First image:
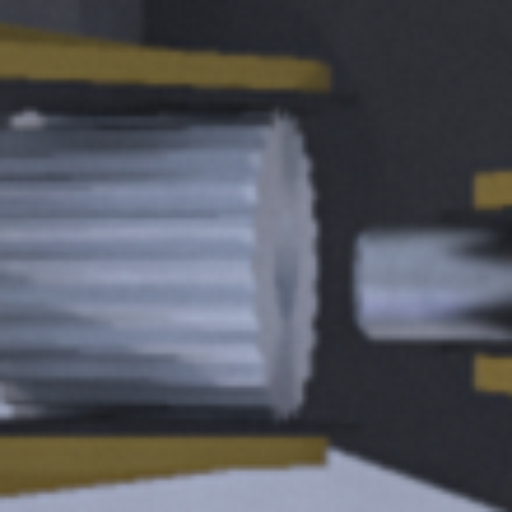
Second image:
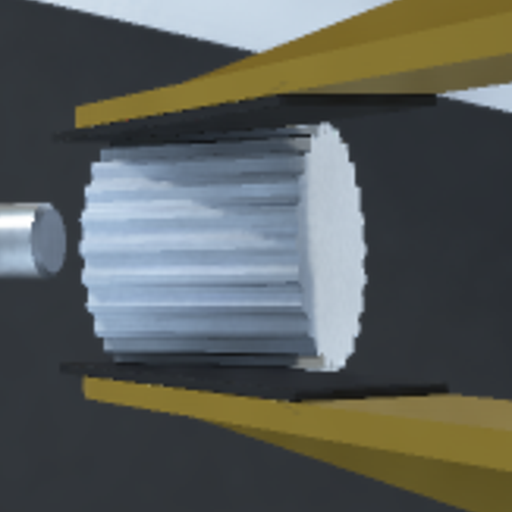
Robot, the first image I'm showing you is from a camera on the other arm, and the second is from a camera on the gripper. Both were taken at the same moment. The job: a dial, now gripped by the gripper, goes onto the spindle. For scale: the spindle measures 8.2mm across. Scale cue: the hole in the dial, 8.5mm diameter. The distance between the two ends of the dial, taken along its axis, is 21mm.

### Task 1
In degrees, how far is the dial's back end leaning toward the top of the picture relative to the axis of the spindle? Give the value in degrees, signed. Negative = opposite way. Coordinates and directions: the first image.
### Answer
0
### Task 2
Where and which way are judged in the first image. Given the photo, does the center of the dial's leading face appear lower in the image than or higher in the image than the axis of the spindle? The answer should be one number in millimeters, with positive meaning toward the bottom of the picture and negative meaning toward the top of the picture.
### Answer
-1.2
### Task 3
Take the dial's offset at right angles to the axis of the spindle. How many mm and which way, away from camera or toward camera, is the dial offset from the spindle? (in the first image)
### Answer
4.0 mm away from the camera.
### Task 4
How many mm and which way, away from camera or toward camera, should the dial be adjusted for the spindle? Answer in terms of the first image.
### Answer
4.0 mm toward the camera.
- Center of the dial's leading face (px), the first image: (286, 266)
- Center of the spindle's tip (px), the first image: (362, 282)
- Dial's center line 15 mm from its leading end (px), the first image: (96, 267)
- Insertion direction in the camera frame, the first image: [0.92, -0.01, -0.39]
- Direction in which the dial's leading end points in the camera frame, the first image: [0.92, -0.01, -0.39]
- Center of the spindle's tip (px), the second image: (52, 240)
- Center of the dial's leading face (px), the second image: (126, 251)
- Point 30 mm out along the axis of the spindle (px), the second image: (350, 232)
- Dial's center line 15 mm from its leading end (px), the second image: (271, 248)
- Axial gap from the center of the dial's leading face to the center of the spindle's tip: 6.4 mm
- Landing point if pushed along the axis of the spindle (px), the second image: (68, 252)
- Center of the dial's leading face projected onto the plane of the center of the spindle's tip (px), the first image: (371, 266)
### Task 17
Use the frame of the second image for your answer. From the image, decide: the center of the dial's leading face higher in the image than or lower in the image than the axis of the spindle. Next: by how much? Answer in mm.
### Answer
1.3 mm lower
